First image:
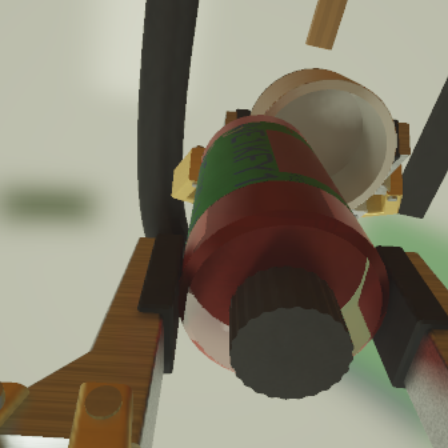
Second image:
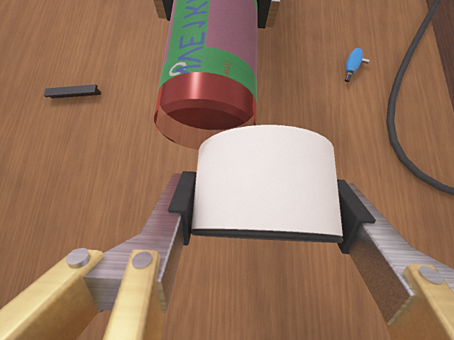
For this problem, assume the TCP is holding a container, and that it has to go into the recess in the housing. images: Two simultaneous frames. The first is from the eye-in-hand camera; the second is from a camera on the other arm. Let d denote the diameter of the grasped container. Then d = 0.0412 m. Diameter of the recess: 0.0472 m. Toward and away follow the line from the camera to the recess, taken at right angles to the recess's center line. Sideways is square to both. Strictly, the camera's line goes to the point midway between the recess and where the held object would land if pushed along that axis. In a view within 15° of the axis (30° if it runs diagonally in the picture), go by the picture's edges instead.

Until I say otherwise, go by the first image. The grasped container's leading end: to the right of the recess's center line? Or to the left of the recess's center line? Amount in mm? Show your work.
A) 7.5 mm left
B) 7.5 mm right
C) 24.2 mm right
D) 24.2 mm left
Leading end at (256, 169), recess at (322, 154)
Gap along the axis ≈ 6.4 mm
Pushed straight in, it lands at (255, 164)
Its miss has a component of 65.6 px to the left
Scale that way ≈ 2.71 px/mm
Offset = 65.6 / 2.71 = 24.2 mm
Answer: D
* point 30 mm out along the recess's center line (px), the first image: (341, 182)
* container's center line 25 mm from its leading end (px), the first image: (260, 195)
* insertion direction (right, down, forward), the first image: [0.05, -0.45, 0.89]
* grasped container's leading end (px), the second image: (205, 133)
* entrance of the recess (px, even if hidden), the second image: (263, 156)
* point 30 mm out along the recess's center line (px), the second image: (263, 96)
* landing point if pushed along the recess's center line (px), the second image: (204, 147)
